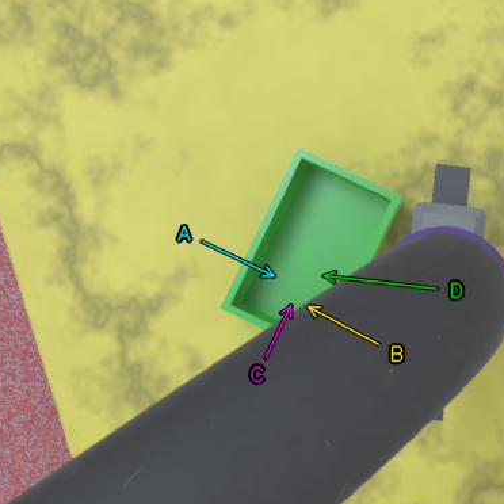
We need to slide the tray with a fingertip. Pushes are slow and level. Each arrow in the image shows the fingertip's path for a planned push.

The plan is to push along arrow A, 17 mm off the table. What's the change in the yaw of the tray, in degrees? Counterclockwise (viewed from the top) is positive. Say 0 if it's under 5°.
18
